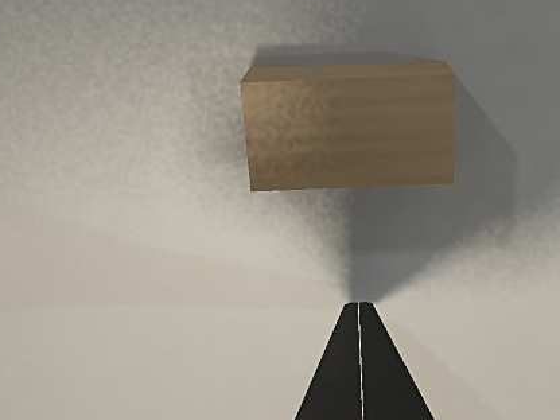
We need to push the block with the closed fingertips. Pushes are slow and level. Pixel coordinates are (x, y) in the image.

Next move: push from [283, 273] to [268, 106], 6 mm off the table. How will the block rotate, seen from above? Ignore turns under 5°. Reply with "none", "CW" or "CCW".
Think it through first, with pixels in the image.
In the image, it goes mostly up.
The center of mass is at [349, 124].
The push's line passes left of the center of mass.
Pushing up, left of the center of mass, turns it clockwise.
Answer: CW
